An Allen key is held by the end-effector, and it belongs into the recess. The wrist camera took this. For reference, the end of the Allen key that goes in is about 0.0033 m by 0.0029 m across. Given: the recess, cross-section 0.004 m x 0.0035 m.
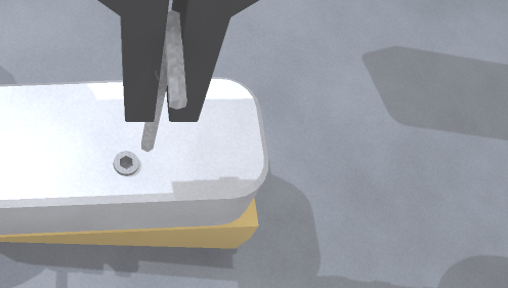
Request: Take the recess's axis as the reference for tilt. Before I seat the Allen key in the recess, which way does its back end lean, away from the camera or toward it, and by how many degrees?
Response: Away from the camera, by 2 degrees.
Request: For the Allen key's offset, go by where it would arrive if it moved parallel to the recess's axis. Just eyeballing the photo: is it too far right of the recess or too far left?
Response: It's too far right.
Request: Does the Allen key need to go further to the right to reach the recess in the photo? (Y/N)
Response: N
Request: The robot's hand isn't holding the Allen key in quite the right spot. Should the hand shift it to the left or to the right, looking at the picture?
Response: It should shift it to the left.
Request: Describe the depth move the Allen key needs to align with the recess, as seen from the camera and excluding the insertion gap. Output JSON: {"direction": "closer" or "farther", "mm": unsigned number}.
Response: {"direction": "farther", "mm": 3.2}
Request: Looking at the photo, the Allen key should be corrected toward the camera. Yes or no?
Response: No
